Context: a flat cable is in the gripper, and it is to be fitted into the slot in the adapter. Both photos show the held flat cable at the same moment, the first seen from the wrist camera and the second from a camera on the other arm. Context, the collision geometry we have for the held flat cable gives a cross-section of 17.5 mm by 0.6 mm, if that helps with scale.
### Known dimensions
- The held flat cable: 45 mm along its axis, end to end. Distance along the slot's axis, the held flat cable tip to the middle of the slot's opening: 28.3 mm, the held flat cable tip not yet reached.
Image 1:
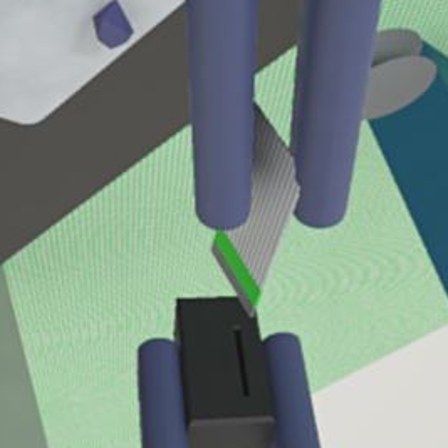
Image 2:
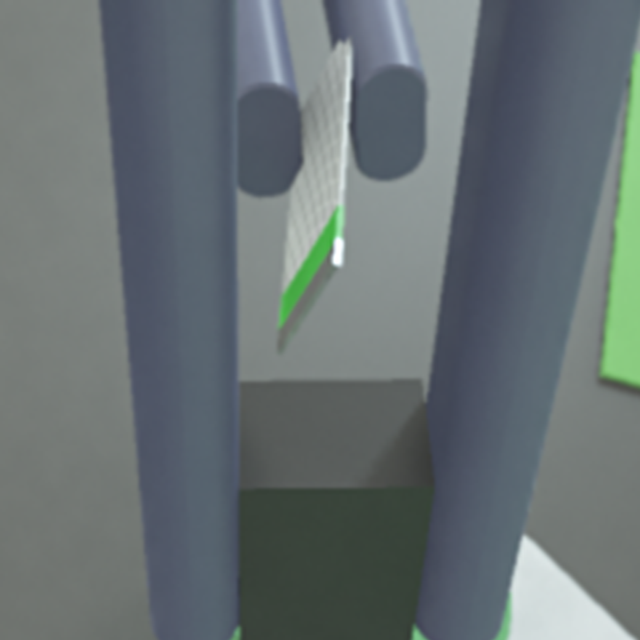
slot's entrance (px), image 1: [241, 360]
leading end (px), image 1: [231, 282]
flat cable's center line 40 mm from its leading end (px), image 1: [273, 156]
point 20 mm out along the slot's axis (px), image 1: [250, 307]
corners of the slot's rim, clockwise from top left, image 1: [234, 328], [239, 327], [249, 394], [243, 395]
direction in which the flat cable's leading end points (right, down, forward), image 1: [-0.16, 0.59, 0.79]
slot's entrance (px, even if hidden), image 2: [358, 476]
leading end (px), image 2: [307, 310]
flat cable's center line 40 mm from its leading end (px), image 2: [323, 95]
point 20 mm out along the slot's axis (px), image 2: [349, 353]
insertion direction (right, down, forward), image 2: [0.00, 0.80, -0.60]
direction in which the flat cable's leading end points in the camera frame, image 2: [-0.09, 0.85, -0.52]
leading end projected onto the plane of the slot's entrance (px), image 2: [316, 480]
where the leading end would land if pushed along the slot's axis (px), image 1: [220, 359]

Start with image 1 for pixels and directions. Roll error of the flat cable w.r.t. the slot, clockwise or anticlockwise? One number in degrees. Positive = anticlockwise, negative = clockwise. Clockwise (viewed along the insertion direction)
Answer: 22.3

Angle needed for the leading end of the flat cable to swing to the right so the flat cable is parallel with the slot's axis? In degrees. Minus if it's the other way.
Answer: 6.1

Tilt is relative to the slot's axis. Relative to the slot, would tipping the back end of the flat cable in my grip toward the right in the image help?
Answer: No

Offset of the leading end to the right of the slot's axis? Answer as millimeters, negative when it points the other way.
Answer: -4.7

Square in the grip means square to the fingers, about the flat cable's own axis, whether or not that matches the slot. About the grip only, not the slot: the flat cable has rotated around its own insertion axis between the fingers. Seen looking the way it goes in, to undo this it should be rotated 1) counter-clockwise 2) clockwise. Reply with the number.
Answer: 2

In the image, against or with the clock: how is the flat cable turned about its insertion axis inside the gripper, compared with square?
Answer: against the clock

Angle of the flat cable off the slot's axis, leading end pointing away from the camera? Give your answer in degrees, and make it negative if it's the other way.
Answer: 4.1

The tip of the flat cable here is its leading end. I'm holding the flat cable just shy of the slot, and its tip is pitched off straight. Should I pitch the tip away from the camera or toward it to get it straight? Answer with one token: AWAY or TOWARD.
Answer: TOWARD

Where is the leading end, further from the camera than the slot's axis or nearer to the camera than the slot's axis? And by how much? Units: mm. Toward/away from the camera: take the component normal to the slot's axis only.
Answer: nearer, 0.7 mm

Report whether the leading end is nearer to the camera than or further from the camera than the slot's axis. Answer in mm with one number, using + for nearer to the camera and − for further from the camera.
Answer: 0.7
